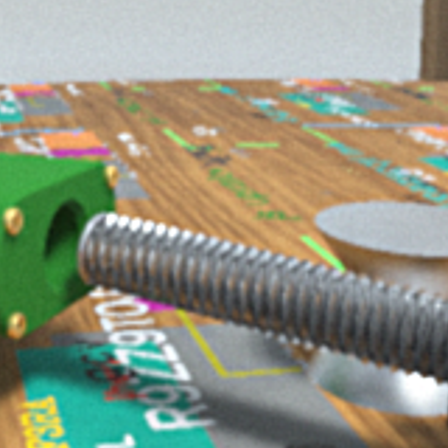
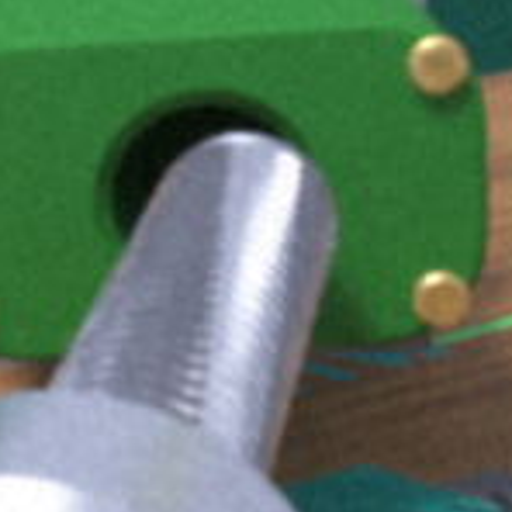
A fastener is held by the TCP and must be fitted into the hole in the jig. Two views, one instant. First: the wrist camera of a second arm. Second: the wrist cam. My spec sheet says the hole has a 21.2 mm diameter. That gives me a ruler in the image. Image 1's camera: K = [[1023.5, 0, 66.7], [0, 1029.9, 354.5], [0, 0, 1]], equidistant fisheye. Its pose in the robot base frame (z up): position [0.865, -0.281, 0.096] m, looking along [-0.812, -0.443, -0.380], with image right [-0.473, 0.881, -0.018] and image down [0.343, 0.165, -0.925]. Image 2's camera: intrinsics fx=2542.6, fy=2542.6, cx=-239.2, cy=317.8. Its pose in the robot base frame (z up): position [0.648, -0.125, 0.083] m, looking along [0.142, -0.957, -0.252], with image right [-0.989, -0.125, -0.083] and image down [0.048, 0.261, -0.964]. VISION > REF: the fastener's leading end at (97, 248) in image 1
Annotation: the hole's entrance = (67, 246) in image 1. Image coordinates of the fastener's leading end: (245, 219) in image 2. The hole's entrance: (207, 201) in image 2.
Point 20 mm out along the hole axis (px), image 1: (136, 256)
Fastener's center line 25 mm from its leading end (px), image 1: (177, 269)
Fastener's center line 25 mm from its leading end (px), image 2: (217, 287)
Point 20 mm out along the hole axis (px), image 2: (215, 243)
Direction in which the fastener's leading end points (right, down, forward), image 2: [0.28, -0.31, 0.91]
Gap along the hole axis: 6.9 mm
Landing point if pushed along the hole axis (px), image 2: (241, 205)
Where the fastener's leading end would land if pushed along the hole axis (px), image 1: (74, 245)

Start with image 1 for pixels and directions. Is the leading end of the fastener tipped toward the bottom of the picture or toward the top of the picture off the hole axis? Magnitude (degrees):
5 degrees up

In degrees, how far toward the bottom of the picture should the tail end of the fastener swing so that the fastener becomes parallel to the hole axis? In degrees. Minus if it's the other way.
-5

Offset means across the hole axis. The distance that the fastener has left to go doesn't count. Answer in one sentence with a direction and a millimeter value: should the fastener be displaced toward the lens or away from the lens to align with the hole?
It should be displaced 3.8 mm toward the lens.

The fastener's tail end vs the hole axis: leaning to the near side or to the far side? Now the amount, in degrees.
8 degrees to the near side

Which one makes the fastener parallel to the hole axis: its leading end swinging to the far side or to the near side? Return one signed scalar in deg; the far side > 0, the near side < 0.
-8
